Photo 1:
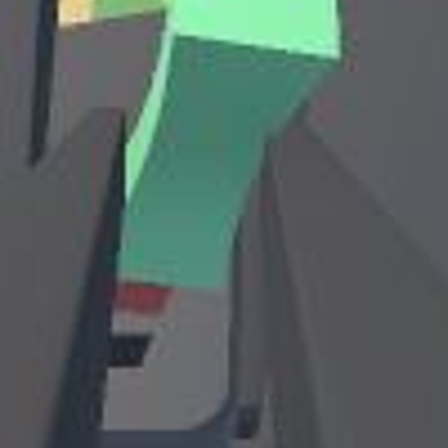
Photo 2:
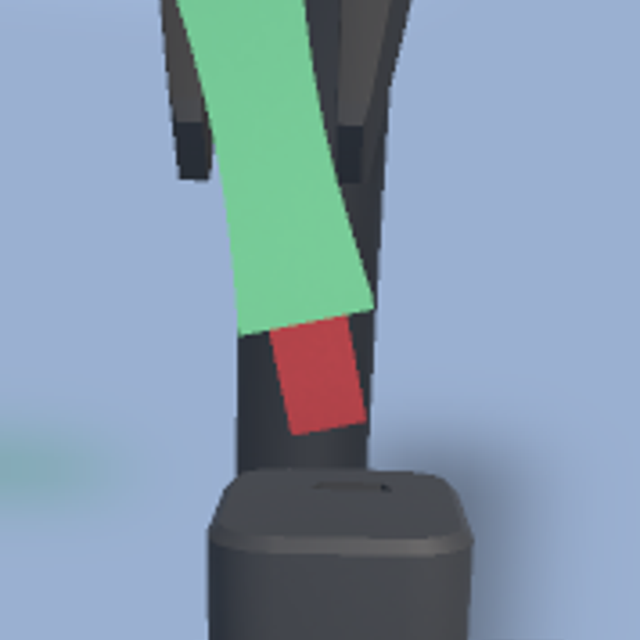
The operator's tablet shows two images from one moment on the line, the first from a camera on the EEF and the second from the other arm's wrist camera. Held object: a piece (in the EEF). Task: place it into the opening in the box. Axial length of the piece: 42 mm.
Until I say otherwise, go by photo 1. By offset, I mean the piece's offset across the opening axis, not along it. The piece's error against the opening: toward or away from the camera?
Away
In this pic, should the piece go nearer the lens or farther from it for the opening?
Nearer
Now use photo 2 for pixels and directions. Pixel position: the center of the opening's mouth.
[351, 486]
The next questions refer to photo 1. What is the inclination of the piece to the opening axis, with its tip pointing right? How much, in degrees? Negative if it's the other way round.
-12.7
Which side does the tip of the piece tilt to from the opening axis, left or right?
Left
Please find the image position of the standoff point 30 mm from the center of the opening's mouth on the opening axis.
[96, 197]
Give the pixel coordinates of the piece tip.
[133, 300]
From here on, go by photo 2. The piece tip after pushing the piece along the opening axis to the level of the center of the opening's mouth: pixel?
[328, 491]
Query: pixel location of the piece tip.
[329, 425]
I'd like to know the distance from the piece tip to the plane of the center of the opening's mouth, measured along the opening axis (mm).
5.9 mm
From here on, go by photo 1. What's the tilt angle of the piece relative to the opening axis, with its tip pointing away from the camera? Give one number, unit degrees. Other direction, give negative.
-3.7
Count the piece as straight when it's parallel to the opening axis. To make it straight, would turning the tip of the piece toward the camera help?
No
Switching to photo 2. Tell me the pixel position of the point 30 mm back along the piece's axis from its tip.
[253, 51]
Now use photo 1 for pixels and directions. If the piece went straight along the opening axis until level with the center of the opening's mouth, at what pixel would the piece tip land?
[134, 326]
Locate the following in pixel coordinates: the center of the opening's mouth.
[110, 349]
